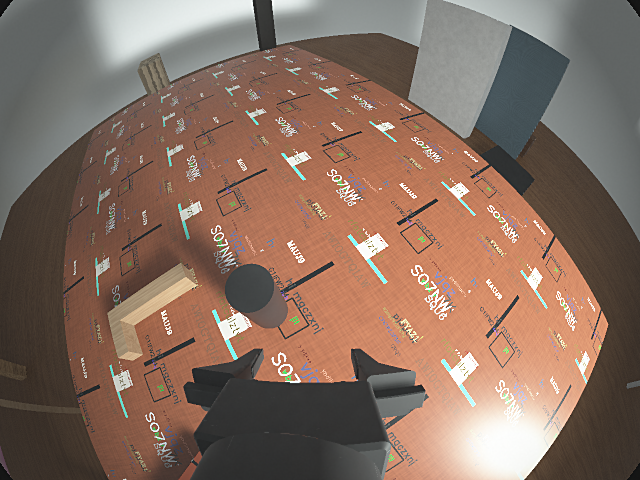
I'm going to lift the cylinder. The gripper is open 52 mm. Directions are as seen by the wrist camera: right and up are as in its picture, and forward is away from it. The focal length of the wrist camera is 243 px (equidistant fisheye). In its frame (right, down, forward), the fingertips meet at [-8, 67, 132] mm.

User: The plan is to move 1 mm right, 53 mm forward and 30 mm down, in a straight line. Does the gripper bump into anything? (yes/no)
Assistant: no

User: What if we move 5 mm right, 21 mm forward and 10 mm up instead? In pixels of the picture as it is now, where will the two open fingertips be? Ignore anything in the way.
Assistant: [276, 326] and [354, 325]

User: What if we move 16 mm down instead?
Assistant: [265, 375] and [349, 375]

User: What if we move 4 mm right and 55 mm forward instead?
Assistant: [282, 323] and [347, 322]

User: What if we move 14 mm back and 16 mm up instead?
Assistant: [256, 337] and [355, 337]
